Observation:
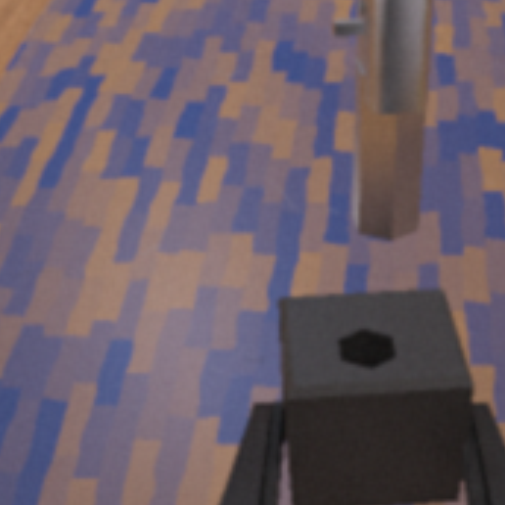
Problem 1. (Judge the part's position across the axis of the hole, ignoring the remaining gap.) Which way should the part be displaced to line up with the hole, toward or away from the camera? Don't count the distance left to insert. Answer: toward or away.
away
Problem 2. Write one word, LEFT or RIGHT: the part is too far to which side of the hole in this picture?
RIGHT
